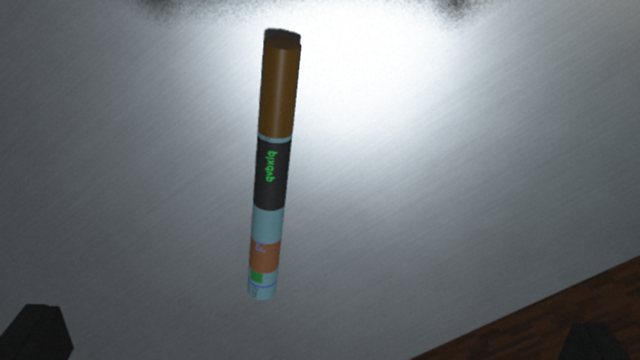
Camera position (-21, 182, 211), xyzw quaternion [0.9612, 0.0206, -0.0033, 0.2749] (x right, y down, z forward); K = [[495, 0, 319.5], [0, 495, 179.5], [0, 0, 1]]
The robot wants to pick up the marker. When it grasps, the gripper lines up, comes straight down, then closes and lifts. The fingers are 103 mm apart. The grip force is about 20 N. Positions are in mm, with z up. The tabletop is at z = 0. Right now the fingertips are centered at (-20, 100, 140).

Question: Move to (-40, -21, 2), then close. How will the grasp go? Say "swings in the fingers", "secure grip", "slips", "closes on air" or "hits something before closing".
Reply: secure grip

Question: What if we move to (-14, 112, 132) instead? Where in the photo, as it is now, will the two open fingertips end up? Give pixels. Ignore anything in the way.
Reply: (101, 258) and (590, 274)
